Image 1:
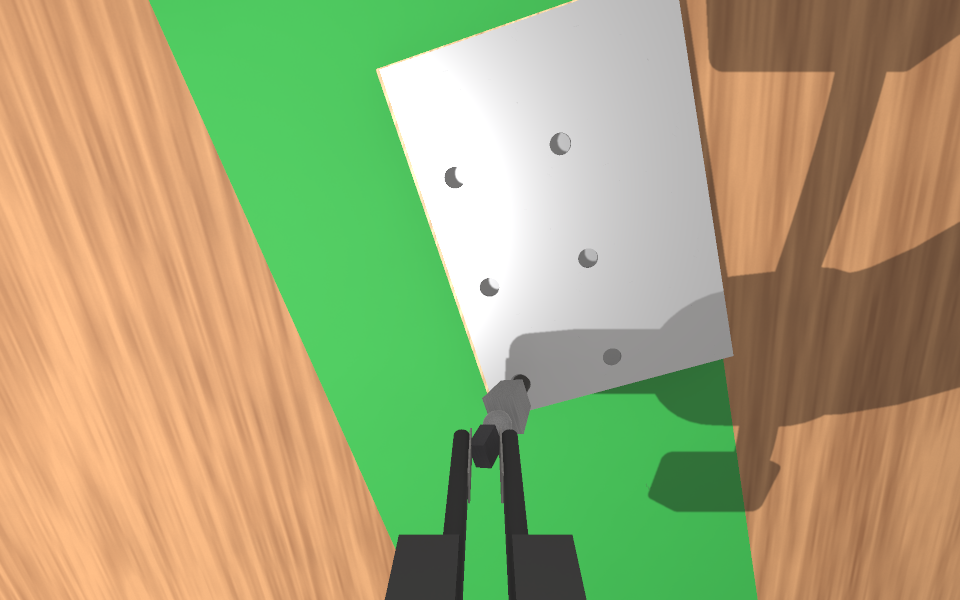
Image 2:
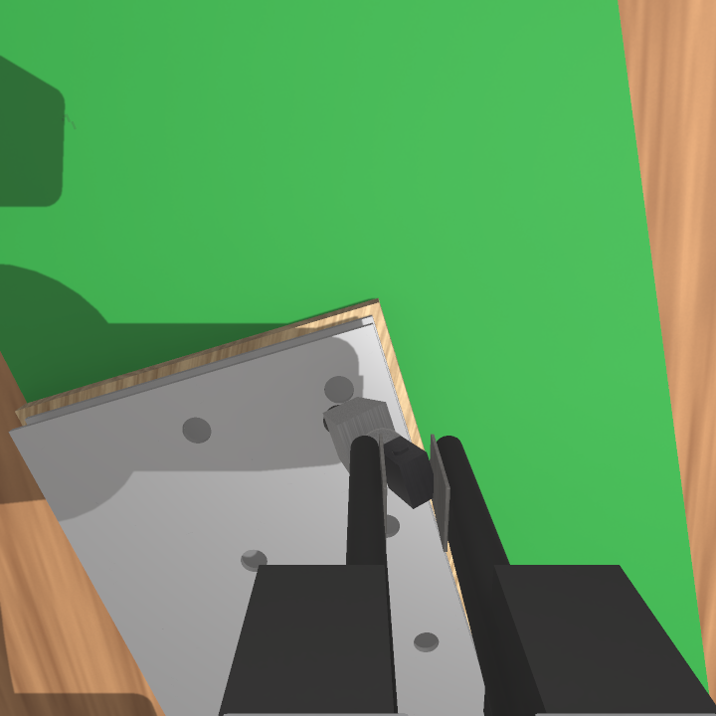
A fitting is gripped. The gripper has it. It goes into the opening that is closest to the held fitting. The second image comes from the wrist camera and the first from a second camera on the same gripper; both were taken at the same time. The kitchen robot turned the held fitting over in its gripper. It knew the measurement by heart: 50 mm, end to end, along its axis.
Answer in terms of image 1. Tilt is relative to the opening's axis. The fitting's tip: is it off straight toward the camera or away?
Toward, by 5°.
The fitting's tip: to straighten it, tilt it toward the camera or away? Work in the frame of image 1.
Away, by 5°.
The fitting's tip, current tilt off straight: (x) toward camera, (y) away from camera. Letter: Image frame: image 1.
x
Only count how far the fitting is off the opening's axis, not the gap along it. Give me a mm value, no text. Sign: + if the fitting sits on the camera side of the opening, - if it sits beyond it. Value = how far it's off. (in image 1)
5.0
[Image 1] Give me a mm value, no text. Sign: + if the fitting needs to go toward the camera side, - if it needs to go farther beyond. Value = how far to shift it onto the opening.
-5.0
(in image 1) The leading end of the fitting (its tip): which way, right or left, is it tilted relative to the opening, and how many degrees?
Right, 24°
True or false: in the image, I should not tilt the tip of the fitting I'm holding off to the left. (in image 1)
False
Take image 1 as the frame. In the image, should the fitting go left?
Yes
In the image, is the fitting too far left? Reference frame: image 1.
No
